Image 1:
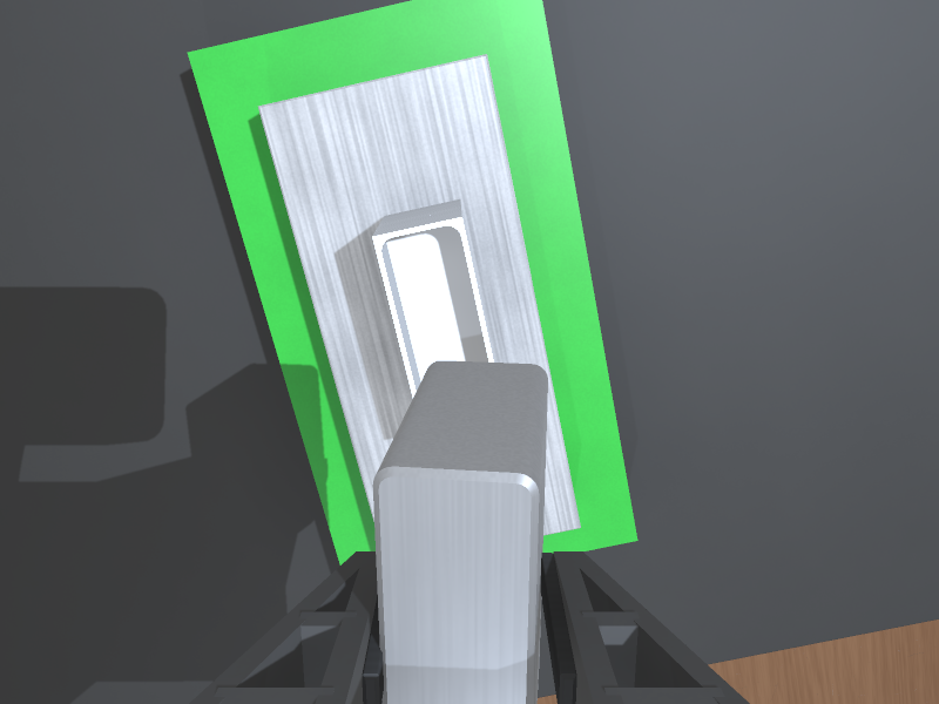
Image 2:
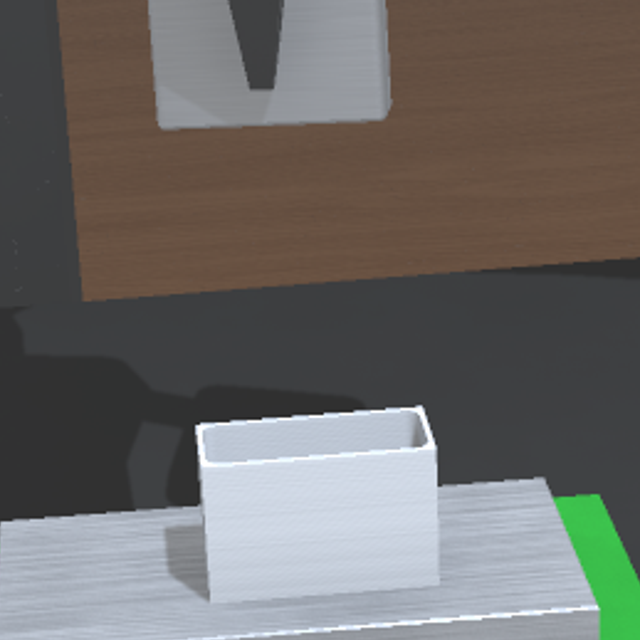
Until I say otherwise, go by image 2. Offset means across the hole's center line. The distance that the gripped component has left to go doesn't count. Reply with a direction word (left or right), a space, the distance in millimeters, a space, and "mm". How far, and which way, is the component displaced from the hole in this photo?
left 6 mm
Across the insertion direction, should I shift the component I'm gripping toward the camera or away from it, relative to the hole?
I should shift it away from the camera.
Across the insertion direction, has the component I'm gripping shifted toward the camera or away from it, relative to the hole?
It has shifted toward the camera.
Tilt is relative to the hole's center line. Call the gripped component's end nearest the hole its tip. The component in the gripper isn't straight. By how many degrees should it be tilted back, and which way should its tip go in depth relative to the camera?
8°, tip away from the camera
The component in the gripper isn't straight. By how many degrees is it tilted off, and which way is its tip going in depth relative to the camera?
8°, tip toward the camera
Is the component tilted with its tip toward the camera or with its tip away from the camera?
It's tilted 8° with its tip toward the camera.
